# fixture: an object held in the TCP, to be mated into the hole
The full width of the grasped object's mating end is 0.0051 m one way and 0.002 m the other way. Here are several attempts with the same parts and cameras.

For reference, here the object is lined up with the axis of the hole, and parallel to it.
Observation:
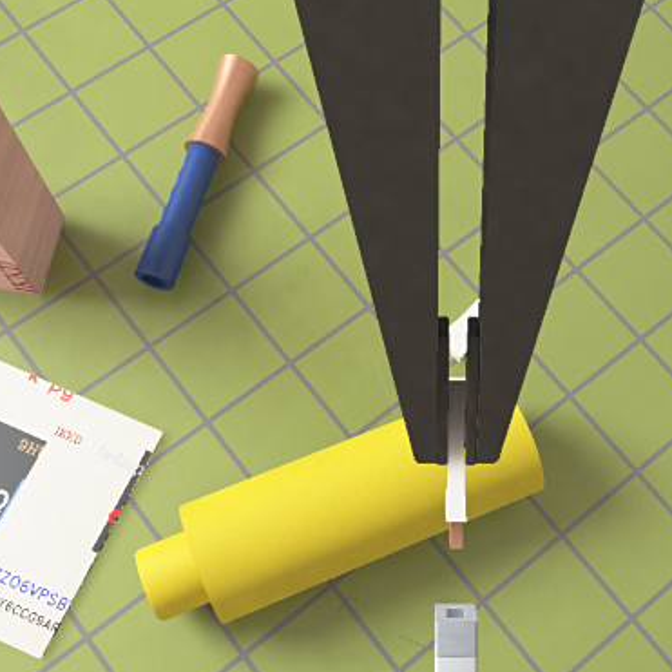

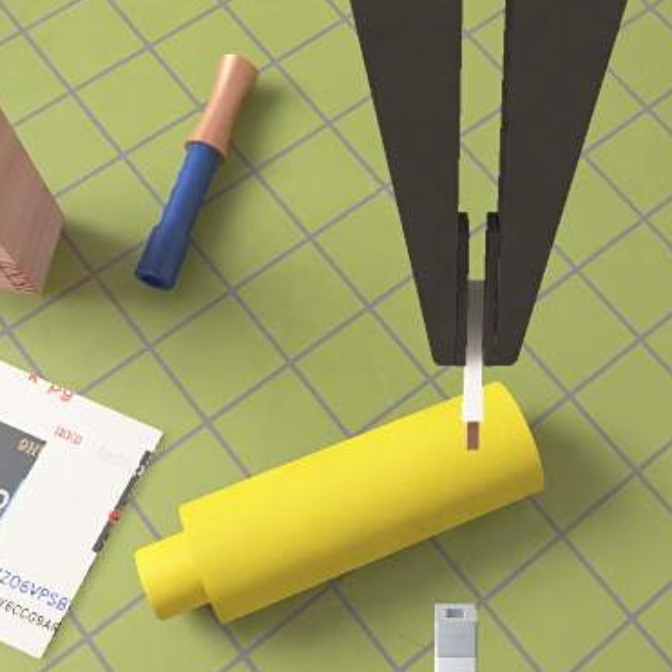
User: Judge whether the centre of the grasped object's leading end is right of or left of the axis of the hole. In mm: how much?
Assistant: 2.7 mm right
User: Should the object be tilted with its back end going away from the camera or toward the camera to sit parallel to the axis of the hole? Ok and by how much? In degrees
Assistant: 3 deg toward
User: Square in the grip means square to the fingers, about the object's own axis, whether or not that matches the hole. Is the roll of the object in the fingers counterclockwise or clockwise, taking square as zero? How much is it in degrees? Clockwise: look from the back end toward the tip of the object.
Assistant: 0 deg
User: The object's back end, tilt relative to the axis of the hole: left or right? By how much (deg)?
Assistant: 1 deg right
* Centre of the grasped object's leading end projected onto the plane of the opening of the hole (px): [471, 612]
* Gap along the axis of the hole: 27.3 mm

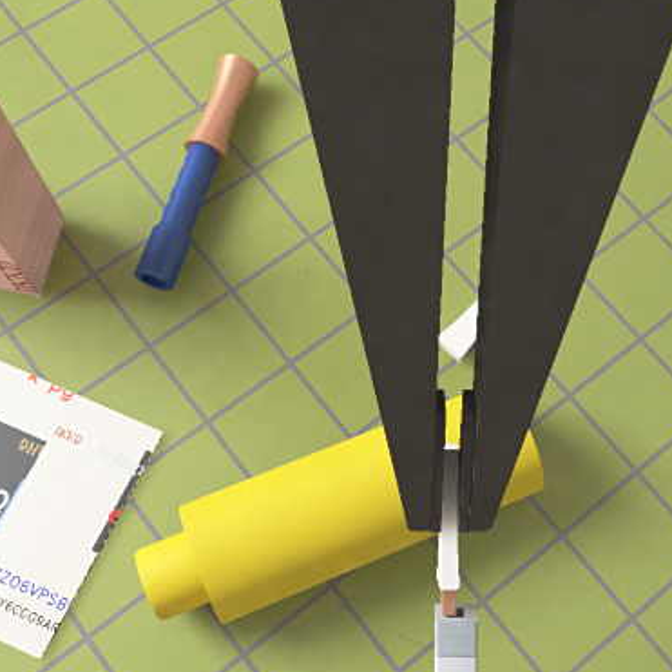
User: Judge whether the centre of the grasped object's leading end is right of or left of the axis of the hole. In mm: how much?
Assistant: 1.3 mm left
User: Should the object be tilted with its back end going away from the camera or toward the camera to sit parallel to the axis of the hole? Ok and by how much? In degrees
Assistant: 0 deg
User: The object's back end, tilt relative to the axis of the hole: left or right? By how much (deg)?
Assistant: 0 deg
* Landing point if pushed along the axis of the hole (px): [448, 612]
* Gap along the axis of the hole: 0.1 mm

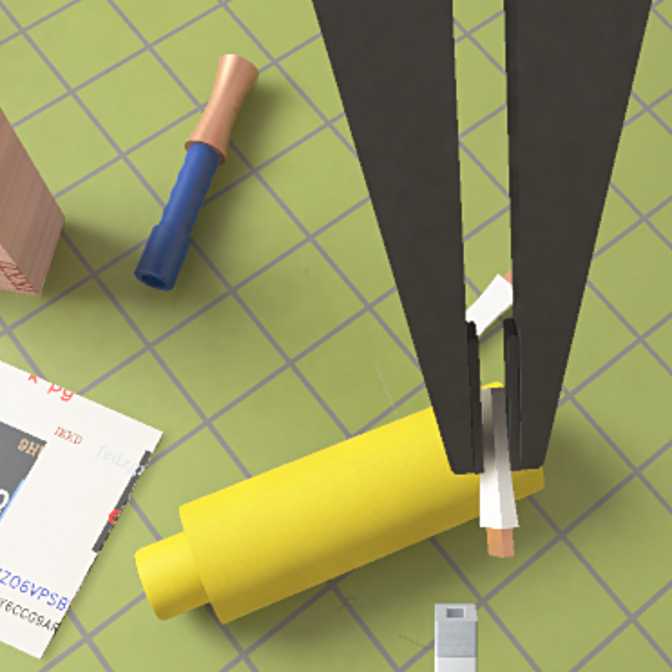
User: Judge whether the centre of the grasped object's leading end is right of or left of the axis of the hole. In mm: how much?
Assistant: 7.5 mm right
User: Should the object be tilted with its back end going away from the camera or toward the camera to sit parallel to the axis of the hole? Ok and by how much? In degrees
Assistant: 5 deg toward
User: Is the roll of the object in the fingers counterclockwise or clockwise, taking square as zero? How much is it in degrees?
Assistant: 24 deg counterclockwise
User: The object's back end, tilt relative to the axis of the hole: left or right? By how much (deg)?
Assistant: 4 deg left
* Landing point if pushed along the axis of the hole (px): [501, 614]
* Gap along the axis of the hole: 9.8 mm
